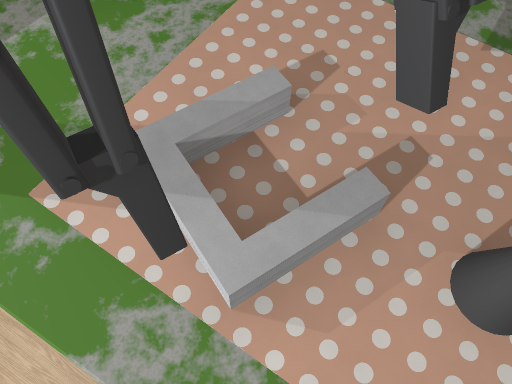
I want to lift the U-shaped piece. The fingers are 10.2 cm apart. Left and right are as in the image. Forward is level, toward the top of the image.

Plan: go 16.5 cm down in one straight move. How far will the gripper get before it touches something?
About 12.4 cm
